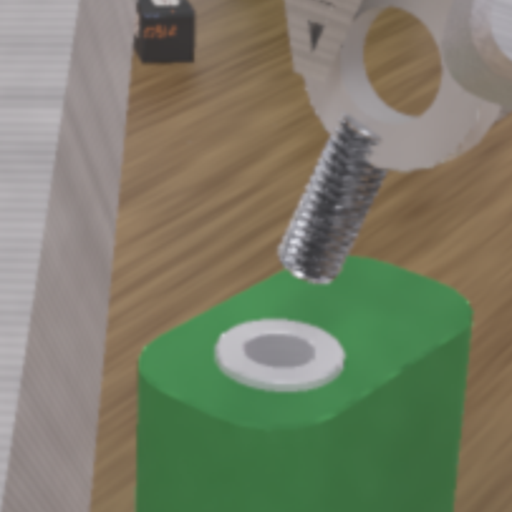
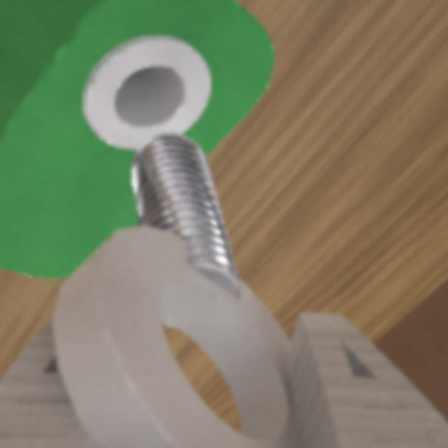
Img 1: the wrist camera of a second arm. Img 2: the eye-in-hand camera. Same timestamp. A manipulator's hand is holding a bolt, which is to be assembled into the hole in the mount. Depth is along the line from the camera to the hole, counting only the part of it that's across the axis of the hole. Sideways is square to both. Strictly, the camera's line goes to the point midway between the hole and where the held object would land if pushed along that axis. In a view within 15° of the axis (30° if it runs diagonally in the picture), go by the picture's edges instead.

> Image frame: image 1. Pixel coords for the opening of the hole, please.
(279, 348)
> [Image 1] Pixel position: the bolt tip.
(307, 264)
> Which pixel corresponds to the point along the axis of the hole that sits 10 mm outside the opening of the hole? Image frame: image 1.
(283, 290)
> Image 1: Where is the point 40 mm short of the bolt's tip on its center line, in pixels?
(411, 40)
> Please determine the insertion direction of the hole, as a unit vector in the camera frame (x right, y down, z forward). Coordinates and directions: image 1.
[-0.03, 0.94, 0.34]
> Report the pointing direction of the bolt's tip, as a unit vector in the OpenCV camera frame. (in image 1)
[-0.33, 0.83, 0.45]
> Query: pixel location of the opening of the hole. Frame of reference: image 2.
(151, 98)
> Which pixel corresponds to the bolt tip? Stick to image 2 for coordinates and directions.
(168, 163)
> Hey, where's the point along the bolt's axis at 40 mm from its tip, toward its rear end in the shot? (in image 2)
(209, 405)
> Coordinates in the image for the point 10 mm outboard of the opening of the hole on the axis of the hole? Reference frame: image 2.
(180, 136)
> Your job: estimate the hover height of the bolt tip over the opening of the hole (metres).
0.014 m
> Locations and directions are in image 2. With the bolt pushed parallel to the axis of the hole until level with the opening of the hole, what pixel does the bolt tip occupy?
(128, 106)
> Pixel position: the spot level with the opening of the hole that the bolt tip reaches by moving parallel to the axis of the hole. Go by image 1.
(302, 347)
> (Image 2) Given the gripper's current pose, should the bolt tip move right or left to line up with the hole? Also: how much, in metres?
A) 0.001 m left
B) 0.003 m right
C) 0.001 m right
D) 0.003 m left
B
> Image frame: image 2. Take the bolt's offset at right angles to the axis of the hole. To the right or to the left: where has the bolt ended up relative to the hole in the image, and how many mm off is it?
To the left, 3 mm
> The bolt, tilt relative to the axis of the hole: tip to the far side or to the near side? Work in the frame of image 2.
far side
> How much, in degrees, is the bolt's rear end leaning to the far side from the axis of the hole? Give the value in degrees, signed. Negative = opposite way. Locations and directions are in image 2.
-16
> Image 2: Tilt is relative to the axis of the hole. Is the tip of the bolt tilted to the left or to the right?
The tip is tilted to the right.
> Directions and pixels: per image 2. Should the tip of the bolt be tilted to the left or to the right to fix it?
The tip should be tilted to the left.
